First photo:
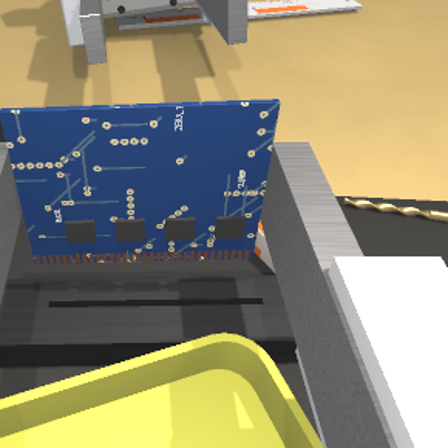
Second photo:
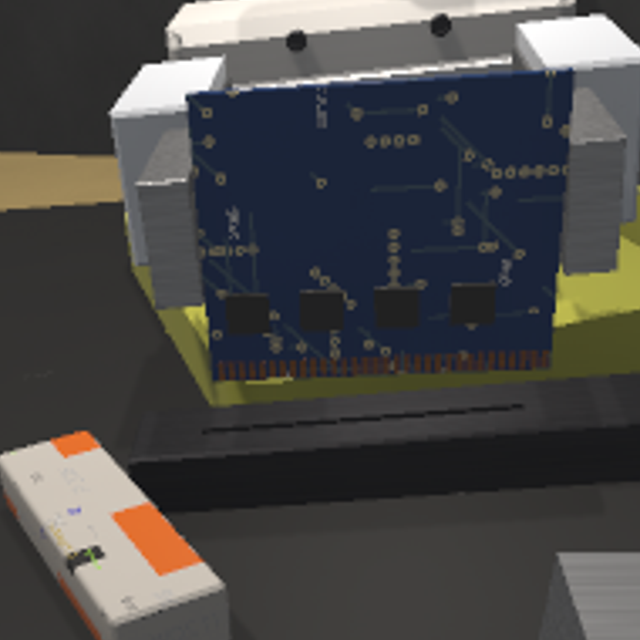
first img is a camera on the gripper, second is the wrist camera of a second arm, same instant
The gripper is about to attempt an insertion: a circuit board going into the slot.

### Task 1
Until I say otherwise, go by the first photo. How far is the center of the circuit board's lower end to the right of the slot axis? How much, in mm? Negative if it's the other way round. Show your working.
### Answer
Leading end at (143, 259), slot at (156, 302)
Gap along the axis ≈ 12.3 mm
Pushed straight in, it lands at (142, 285)
Its miss has a component of 14.5 px to the left
Scale that way ≈ 3.21 px/mm
Offset = 14.5 / 3.21 = 4.5 mm
Answer: -4.5
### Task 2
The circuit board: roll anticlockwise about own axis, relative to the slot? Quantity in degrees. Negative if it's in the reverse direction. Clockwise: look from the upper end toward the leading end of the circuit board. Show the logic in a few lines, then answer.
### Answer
Across its leading end, its midline runs from (39, 262) to (248, 257)
Matched to the slot, that would run from (39, 263) to (247, 255)
So it's rolled about 1° clockwise
Answer: -1
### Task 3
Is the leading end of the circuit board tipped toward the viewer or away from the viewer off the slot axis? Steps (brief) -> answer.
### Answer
If it were straight, the circuit board would be seen about 40° from end-on
It's seen about 42° from end-on
Its upper end leans 42 - 40 = 2° away from the viewer, so its leading end points toward the viewer
Answer: Toward
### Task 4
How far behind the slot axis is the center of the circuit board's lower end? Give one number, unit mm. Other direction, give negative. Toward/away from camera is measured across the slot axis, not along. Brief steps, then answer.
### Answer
The first photo: leading end at (143, 259), slot at (156, 302)
The second photo: leading end at (378, 374), slot at (361, 419)
Let g be the gap along the axis, d the offset away from the first photo's camera, and s the offset to the right in the first photo
s ≈ -4.5 mm
In the first photo it looks 12.2 mm out along the axis: 0.58 g + 0.81 d + 0.02 s = 12.2
In the second photo it looks 8.4 mm out along the axis: 0.91 g - 0.42 d + 0.04 s = 8.4
Solving: g = 12.3 mm, d = 6.3 mm
Answer: 6.3
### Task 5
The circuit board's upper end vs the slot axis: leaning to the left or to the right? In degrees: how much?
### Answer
Left, 2°
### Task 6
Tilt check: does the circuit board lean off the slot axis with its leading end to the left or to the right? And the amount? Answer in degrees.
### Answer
Right, 2°
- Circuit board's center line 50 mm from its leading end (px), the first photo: (138, 116)
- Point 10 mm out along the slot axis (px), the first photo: (157, 282)
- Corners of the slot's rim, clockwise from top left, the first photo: (50, 301), (260, 298), (262, 304), (49, 307)
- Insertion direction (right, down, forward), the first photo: [0.00, 0.76, 0.64]
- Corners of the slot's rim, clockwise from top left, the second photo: (205, 428), (521, 404), (522, 409), (204, 433)
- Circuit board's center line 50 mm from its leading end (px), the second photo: (377, 101)
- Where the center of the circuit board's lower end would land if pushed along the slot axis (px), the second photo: (381, 431)
